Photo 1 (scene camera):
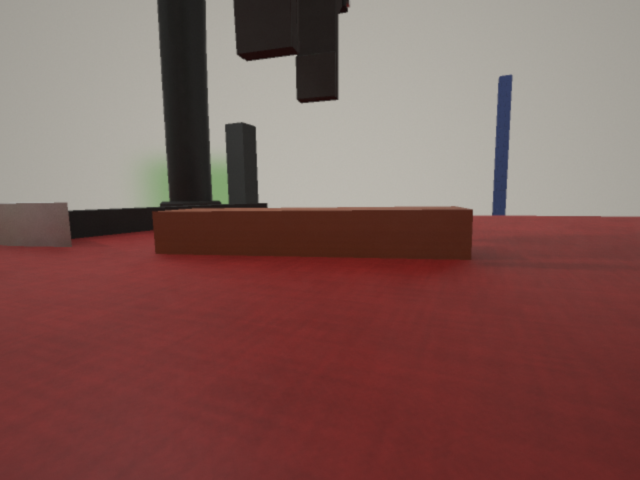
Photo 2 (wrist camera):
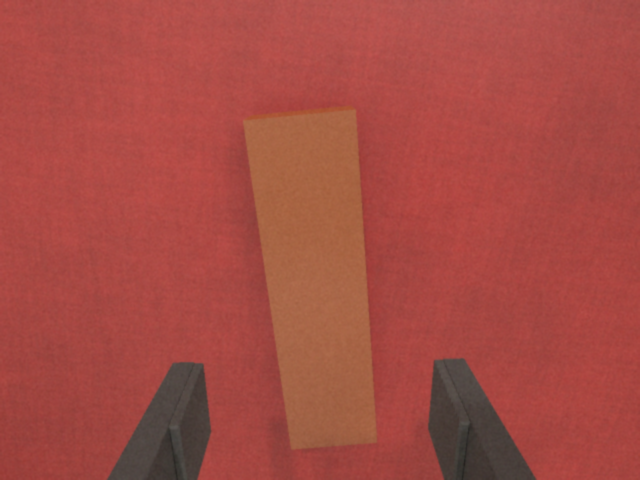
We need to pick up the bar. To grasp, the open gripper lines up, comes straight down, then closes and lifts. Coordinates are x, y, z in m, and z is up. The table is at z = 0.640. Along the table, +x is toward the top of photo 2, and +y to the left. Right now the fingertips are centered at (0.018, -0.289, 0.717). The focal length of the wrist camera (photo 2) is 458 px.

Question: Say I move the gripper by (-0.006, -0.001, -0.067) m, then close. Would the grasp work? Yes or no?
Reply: Yes

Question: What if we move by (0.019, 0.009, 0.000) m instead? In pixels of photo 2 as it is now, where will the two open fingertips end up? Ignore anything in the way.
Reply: (162, 333) and (398, 330)

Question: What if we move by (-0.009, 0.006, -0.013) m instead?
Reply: (199, 393) and (396, 390)

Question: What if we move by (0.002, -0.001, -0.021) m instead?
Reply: (226, 343) and (417, 341)
